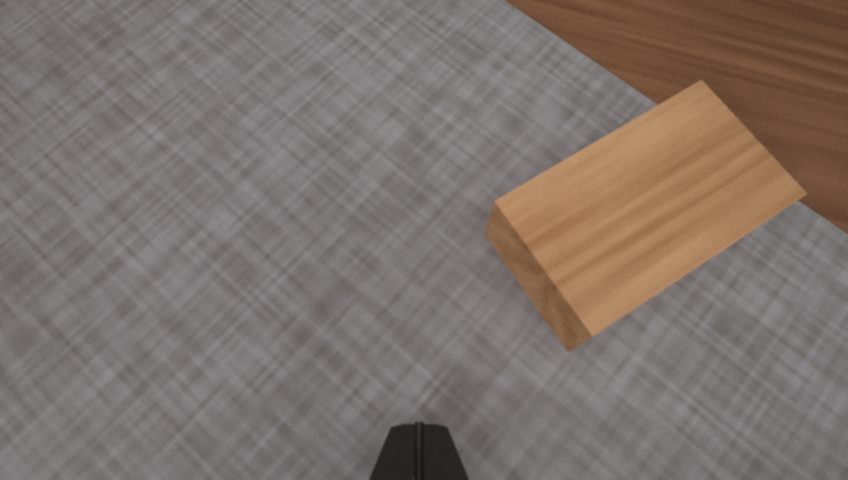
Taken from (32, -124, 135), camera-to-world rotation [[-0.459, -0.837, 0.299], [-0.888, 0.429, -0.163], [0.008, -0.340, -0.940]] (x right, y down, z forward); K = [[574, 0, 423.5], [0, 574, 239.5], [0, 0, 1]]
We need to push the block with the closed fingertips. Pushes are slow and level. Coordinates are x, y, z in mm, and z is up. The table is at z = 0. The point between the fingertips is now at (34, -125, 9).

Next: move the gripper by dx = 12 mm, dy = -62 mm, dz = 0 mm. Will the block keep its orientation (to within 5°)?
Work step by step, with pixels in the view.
The push goes from (419, 434) to (632, 258).
In the view, it goes mostly right.
The center of mass is at (635, 215).
The push's line passes below the center of mass.
Pushing right, below the center of mass, turns it counterclockwise.
Answer: No
